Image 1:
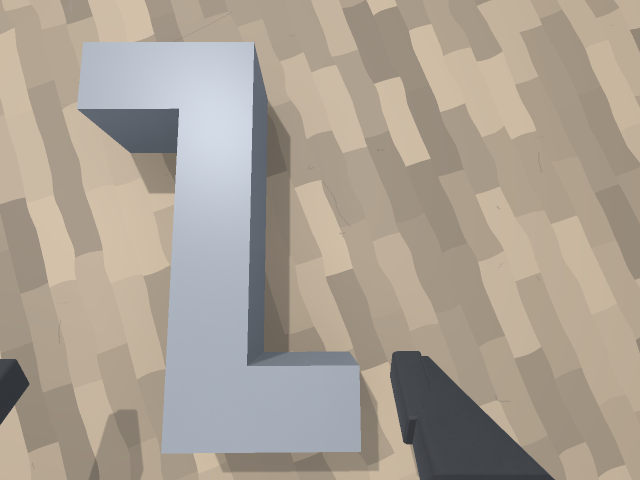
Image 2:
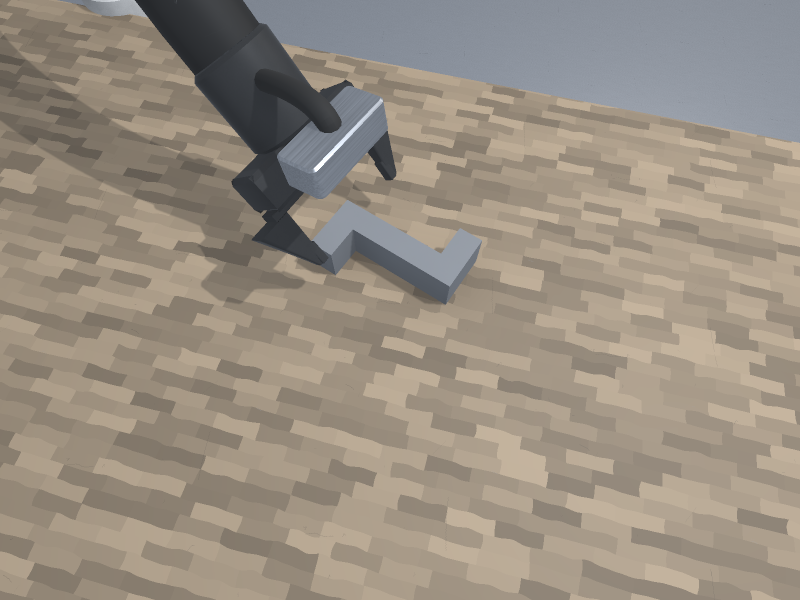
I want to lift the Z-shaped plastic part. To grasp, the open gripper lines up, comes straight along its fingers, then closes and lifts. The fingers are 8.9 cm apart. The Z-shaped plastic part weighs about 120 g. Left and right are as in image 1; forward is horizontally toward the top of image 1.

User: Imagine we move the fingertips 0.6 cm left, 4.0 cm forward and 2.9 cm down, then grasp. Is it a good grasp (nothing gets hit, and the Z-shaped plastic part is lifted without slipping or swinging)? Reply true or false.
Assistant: true

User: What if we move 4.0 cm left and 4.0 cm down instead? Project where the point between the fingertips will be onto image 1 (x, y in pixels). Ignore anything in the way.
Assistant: (121, 350)

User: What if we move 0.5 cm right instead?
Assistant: (227, 367)

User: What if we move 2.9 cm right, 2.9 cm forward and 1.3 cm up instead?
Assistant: (327, 241)

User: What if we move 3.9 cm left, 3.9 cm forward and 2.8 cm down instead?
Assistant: (116, 231)

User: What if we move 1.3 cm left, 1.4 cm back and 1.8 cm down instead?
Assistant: (178, 410)
